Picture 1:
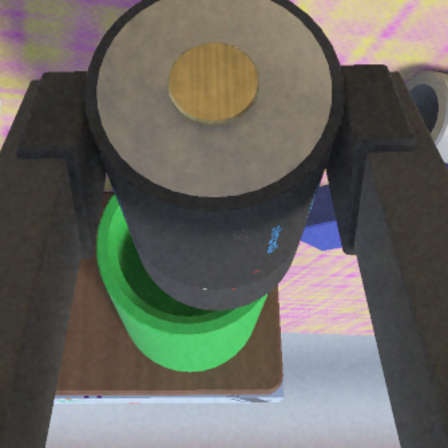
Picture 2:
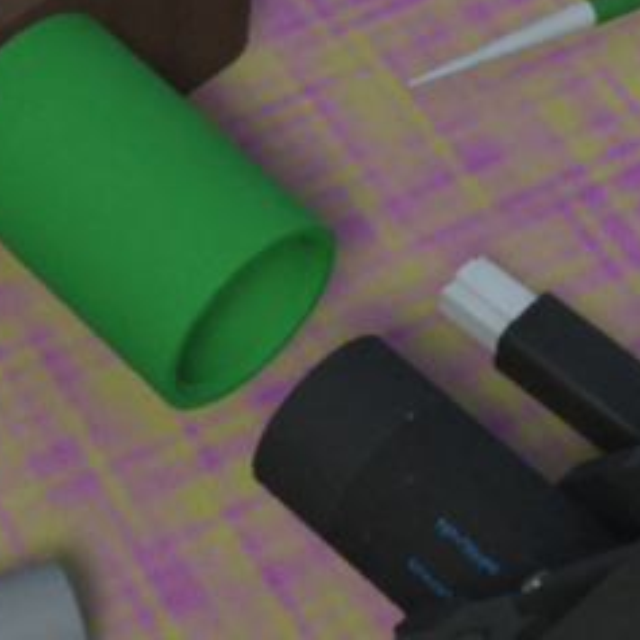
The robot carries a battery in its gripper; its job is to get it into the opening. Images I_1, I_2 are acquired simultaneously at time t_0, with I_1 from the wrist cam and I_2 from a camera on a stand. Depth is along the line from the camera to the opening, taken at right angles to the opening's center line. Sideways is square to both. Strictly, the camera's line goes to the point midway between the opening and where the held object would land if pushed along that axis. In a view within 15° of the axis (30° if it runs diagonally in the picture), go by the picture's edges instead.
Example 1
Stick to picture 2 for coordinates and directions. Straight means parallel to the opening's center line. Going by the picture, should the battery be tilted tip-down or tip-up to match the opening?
tip-up

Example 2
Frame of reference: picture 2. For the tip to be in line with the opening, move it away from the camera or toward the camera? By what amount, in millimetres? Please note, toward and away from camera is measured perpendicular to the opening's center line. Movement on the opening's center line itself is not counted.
6.0 mm away

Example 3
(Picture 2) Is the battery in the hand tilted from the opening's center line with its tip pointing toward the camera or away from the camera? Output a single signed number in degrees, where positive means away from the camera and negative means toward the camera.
-0.6
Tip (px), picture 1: (216, 228)
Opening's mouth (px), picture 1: (188, 241)
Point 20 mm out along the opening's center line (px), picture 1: (187, 214)
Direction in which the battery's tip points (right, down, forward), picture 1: [0.04, 0.42, 0.91]
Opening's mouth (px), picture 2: (252, 319)
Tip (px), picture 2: (317, 408)
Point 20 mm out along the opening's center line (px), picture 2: (329, 391)
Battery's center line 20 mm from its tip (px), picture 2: (400, 481)
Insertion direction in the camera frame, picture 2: [-0.66, -0.58, 0.48]
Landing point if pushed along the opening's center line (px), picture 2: (228, 326)
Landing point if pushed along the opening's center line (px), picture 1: (214, 257)

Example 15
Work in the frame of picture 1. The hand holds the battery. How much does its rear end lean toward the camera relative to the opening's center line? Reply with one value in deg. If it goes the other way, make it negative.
0.3
